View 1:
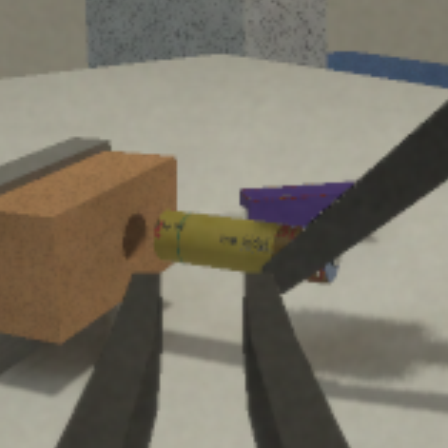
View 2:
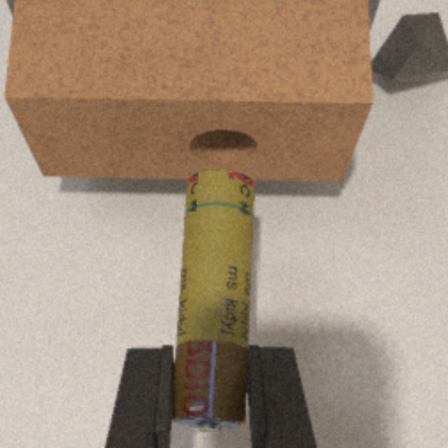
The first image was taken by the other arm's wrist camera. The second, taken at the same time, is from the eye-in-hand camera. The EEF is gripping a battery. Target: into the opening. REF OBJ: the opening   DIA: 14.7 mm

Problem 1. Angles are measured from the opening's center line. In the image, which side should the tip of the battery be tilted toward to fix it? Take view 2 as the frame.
Left
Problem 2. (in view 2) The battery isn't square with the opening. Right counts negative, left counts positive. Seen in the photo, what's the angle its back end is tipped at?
2°
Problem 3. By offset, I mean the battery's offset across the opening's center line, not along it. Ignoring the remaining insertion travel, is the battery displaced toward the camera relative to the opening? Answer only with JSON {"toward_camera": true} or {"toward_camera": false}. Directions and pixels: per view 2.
{"toward_camera": true}
